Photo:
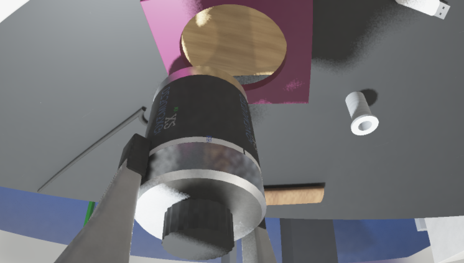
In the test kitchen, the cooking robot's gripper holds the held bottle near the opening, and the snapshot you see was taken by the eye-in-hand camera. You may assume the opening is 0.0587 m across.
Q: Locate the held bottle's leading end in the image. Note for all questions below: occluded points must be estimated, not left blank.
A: x=200, y=105

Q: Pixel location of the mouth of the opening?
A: x=232, y=52

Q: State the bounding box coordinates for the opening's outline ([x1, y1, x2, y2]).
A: [179, 4, 286, 91]

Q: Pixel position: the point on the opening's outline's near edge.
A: x=243, y=5

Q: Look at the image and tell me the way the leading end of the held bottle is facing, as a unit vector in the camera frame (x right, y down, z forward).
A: [0.00, -0.70, 0.72]

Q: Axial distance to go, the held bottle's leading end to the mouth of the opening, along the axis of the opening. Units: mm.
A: 17.0 mm

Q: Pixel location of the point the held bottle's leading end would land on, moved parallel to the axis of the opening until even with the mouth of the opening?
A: x=205, y=85

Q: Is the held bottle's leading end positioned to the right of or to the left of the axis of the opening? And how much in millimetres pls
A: 12.1 mm left

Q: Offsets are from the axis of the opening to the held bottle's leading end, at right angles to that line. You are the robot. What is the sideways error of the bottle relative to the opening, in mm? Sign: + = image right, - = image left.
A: -12.1 mm

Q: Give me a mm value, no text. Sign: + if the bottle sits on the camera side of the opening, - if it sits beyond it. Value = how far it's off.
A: -28.6

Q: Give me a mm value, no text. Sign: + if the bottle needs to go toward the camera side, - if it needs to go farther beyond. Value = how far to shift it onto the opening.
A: 28.6

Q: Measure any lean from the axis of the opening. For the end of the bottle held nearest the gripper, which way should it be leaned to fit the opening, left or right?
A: left

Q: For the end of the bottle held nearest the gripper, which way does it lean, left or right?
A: right

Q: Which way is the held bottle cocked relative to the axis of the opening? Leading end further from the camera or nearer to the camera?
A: Further

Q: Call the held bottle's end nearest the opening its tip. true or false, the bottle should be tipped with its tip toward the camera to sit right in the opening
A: true
